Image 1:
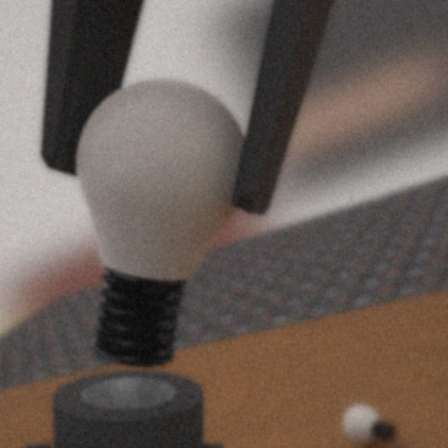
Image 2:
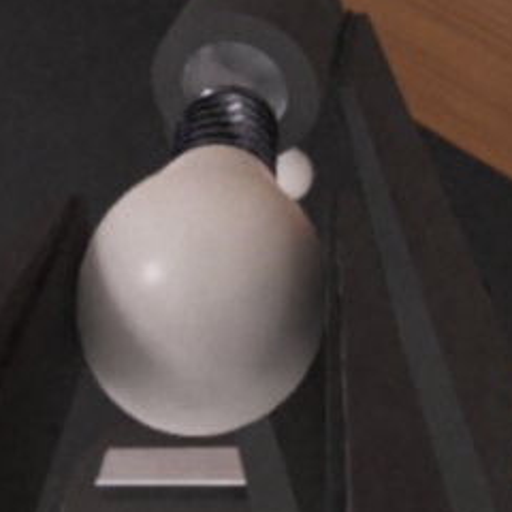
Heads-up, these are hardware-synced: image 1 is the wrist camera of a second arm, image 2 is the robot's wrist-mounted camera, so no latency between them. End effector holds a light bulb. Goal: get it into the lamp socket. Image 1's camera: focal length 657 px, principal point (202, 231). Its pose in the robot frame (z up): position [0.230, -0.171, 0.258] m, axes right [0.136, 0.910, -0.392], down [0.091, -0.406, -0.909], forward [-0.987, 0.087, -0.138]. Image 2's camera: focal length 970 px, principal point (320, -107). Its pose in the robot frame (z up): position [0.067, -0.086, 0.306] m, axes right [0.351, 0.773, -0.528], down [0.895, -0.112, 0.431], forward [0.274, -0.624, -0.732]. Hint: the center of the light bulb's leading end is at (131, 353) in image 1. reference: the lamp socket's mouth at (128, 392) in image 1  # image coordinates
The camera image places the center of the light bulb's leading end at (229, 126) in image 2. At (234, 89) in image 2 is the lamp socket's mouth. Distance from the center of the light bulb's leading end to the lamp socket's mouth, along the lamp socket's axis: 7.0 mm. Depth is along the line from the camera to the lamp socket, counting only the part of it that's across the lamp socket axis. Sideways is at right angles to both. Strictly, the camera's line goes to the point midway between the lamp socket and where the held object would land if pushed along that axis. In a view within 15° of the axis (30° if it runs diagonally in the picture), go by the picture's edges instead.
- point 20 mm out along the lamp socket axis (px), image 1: (127, 270)
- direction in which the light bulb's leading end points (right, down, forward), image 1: [-0.18, 0.98, 0.13]
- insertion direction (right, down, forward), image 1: [0.00, 1.00, 0.09]
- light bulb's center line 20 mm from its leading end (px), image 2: (214, 227)
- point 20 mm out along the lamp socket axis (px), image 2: (191, 177)
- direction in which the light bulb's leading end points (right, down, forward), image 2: [0.00, -0.35, 0.94]
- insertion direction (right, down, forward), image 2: [0.18, -0.35, 0.92]
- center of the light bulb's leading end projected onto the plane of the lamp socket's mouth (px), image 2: (242, 98)
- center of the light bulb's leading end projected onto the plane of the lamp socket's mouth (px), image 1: (132, 395)
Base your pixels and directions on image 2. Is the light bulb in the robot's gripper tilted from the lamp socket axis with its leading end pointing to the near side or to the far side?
far side
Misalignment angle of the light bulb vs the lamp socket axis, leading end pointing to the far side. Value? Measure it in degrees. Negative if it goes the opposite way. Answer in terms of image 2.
4
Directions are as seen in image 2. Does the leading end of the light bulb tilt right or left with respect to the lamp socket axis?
left
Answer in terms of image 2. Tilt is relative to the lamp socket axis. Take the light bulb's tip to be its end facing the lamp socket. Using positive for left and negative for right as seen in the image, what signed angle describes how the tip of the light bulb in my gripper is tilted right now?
9°
